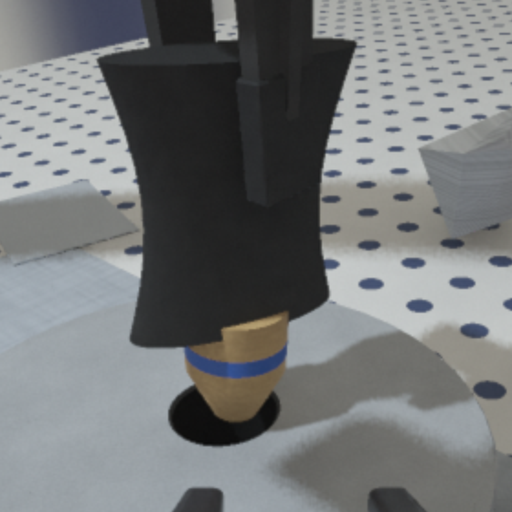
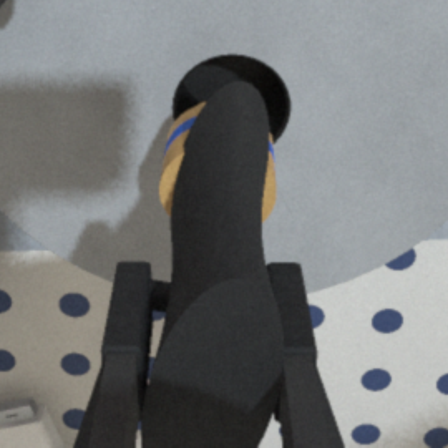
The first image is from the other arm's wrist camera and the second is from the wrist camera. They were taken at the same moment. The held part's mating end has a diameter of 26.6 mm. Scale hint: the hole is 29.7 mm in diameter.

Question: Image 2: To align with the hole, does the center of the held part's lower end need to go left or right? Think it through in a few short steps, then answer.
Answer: Tip at (220, 116), hole at (231, 108)
Gap along the axis ≈ 0.8 mm
Pushed straight in, it lands at (220, 115)
Its miss has a component of 10.9 px left
Scale that way ≈ 3.75 px/mm
Offset = 10.9 / 3.75 = 2.9 mm
Final answer: Right
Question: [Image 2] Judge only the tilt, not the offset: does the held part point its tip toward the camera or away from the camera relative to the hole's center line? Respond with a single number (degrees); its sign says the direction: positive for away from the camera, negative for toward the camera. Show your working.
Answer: If it were straight, the held part would be seen about 28° from end-on
It's seen about 33° from end-on
Its tail end leans 33 - 28 = 5° away from the camera, so its tip points toward the camera
Final answer: -5
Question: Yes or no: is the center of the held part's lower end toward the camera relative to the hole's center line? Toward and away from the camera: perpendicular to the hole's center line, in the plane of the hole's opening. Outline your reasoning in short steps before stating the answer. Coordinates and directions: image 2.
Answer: Image 2: tip at (220, 116), hole at (231, 108)
Image 1: tip at (235, 408), hole at (224, 409)
Let g be the gap along the axis, d the offset away from image 2's camera, and s the offset to the right in image 2
s ≈ -2.9 mm
In image 2 it looks 1.9 mm out along the axis: 0.46 g + 0.89 d + 0.02 s = 1.9
In image 1 it looks -0.1 mm out along the axis: 0.79 g + 0.38 d + 0.47 s = -0.1
Solving: g = 0.7 mm, d = 1.8 mm
Final answer: No
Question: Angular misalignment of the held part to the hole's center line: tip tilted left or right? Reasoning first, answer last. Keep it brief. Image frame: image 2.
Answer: Tip at (220, 116)
50 mm back along its center line: (215, 250)
If it were straight, that would be at (225, 233)
The difference has a component of 11.0 px left
At about 4.95 px/mm, that's 11.0 / 4.95 = 2.2 mm
Its tail end leans asin(2.2 / 50) = 3° that way, so its tip points right
Final answer: Right
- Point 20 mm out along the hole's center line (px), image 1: (216, 348)
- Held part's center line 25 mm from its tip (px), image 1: (235, 327)
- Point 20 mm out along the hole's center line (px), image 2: (234, 147)
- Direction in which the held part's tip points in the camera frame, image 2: [0.06, -0.45, 0.89]
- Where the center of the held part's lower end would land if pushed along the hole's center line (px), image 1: (235, 410)
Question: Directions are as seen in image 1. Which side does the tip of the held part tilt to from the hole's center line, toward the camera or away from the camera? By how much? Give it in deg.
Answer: Toward, 1 degree
